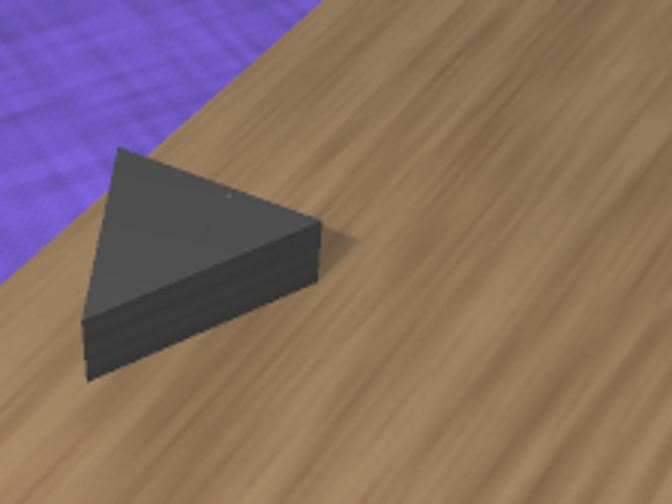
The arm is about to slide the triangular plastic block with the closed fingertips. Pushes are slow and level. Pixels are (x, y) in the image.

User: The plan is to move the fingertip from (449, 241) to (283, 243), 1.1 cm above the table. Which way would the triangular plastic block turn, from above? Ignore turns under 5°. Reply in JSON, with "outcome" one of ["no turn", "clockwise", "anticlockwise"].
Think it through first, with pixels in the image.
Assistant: In the image, it goes mostly left.
The center of mass is at (175, 256). Projected to the push's height, it's at (174, 243).
The push's line passes through the center of mass.
Pushing left, through the center of mass, slides it with almost no turn.
Answer: {"outcome": "no turn"}
